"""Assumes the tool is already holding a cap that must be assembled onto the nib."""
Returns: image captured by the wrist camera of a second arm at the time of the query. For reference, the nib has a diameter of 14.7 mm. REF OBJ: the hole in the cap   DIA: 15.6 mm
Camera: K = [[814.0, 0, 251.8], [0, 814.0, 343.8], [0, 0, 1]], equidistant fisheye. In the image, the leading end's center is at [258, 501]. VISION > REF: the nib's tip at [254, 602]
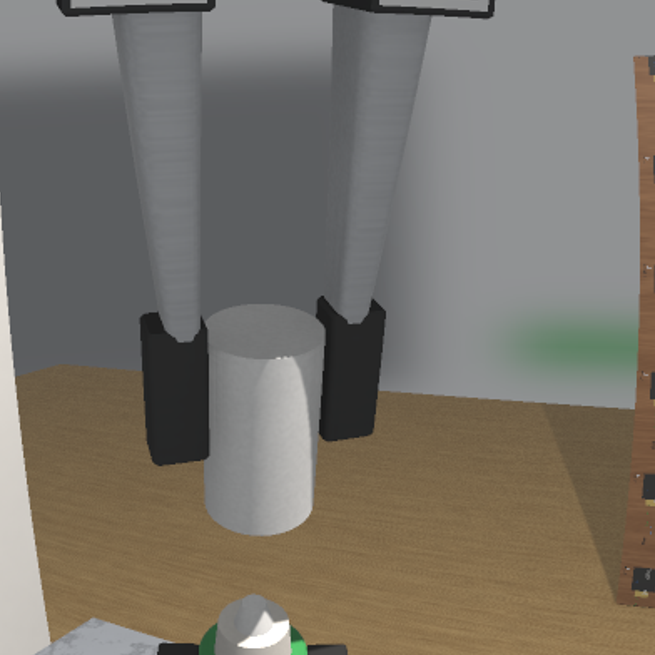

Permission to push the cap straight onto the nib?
Yes. It's lined up and straight, so slide it straight on.

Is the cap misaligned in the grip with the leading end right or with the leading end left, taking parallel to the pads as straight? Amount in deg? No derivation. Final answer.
0°

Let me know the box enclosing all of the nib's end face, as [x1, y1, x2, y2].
[242, 594, 266, 611]

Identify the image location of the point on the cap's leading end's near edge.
[258, 537]

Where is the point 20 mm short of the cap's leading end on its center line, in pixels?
[261, 397]

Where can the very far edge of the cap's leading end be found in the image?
[259, 469]

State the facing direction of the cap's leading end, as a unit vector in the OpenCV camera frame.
[-0.02, 0.88, 0.47]

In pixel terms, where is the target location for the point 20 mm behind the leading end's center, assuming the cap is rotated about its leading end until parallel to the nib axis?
[261, 397]

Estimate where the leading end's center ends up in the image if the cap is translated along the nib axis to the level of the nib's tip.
[256, 602]
